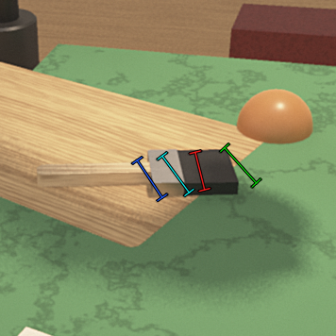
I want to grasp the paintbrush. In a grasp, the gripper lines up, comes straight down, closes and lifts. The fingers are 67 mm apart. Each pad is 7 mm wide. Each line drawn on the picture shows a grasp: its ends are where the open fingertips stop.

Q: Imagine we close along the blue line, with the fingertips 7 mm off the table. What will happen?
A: It's held firmly, and lifts cleanly.
